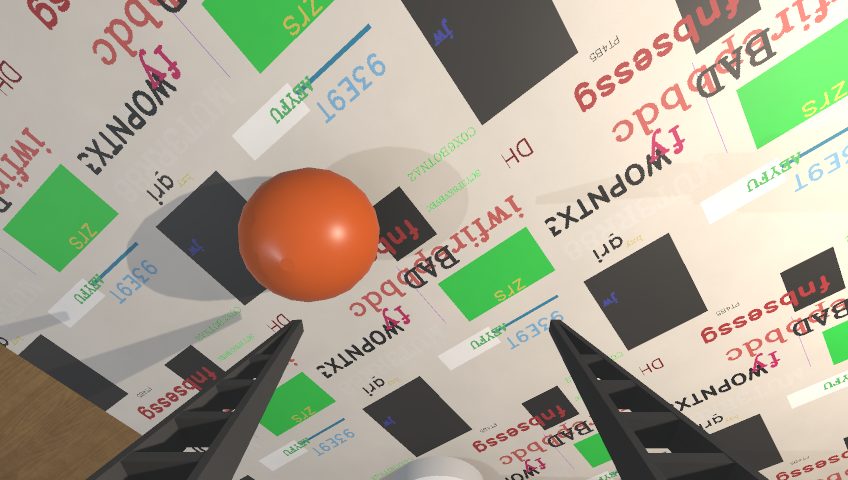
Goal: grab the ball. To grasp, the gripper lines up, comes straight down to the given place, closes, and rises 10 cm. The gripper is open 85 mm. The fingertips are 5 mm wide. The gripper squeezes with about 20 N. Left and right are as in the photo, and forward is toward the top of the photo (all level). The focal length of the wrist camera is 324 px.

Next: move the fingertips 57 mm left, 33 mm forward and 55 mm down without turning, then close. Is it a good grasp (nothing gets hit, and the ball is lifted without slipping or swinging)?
No.
